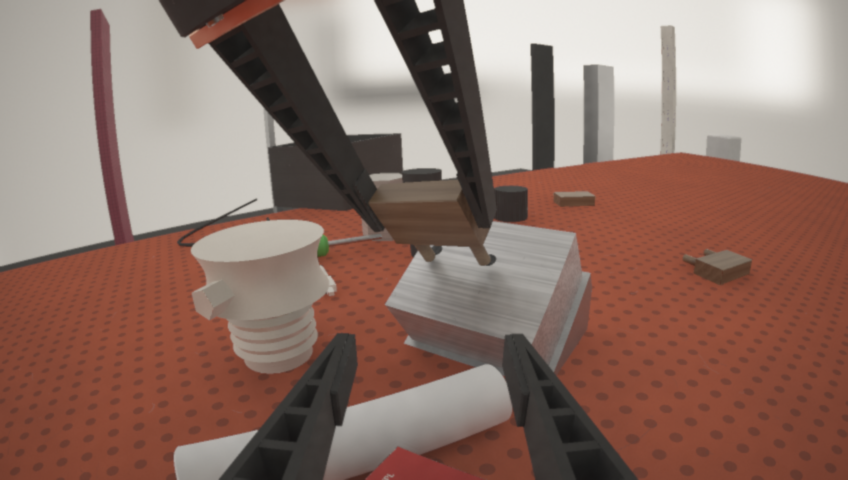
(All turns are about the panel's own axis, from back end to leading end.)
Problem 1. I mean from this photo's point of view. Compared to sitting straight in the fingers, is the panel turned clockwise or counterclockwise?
Clockwise

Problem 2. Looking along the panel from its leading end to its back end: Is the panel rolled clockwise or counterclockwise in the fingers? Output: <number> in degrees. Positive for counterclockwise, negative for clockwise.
6

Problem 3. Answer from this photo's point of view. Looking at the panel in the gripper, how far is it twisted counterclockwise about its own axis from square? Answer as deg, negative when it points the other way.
-6
